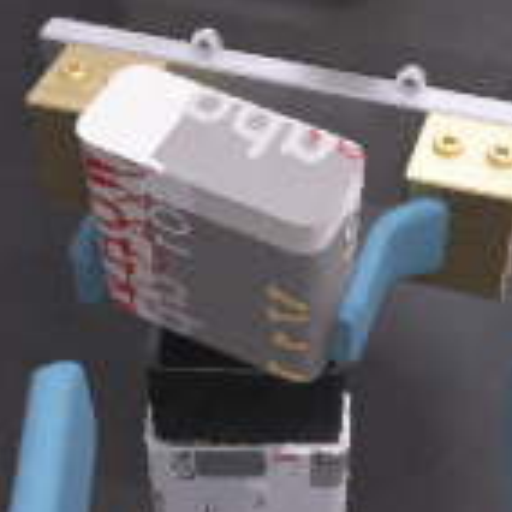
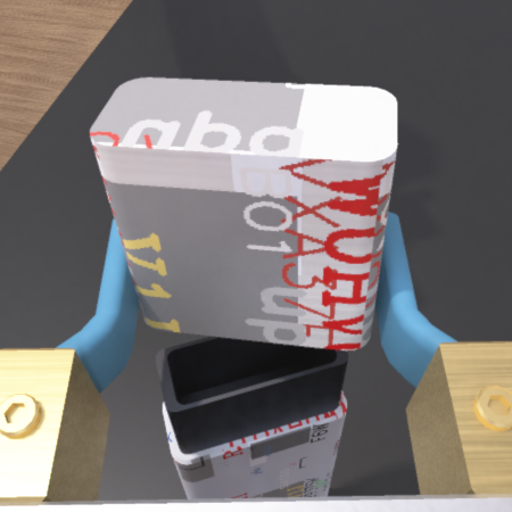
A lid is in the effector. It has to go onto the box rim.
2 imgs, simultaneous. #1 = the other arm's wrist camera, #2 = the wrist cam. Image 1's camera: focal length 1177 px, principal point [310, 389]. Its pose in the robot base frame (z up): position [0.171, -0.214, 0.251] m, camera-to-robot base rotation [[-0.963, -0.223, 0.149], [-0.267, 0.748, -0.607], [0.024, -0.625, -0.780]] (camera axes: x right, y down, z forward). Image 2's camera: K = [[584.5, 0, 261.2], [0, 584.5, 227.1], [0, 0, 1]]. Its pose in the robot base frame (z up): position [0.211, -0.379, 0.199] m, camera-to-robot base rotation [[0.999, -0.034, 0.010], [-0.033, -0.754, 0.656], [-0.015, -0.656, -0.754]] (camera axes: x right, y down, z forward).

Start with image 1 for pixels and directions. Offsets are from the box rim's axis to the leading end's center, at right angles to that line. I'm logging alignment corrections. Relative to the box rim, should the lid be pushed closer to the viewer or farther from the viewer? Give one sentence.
It should be pushed farther from the viewer.
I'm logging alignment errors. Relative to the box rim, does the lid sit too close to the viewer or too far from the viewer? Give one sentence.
It sits too close to the viewer.
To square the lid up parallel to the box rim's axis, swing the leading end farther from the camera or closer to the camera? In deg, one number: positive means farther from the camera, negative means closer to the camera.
-6
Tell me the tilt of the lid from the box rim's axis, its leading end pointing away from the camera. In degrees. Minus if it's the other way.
6
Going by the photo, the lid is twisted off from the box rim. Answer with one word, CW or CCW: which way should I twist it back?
CCW
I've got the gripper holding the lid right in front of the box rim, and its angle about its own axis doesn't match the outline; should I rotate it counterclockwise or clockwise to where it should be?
Rotate it 26° counterclockwise.
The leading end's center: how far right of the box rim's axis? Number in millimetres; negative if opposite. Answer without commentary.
-2
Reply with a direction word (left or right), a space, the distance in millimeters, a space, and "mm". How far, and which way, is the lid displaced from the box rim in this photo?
left 2 mm
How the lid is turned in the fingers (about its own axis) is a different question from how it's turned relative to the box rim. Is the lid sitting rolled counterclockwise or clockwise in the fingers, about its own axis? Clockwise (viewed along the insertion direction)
clockwise
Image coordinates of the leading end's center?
[229, 307]
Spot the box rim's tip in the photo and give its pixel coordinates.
[246, 343]
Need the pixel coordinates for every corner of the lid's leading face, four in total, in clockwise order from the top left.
[153, 230], [357, 314], [311, 391], [101, 300]
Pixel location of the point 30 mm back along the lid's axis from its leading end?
[220, 167]
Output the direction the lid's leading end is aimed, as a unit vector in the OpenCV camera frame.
[-0.02, 0.54, 0.84]
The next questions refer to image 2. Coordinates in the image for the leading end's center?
[258, 301]
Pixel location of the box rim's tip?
[252, 356]
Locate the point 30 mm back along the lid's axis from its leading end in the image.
[247, 146]
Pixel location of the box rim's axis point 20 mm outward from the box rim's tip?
[248, 288]
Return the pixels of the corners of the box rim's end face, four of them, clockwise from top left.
[153, 351], [326, 305], [351, 361], [166, 414]
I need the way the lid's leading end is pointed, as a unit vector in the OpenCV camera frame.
[0.04, 0.73, 0.69]
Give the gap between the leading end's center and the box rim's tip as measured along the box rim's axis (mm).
12 mm
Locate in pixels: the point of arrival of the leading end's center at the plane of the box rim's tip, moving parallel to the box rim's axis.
[260, 339]
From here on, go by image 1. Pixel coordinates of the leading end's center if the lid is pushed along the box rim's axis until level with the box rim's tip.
[231, 357]
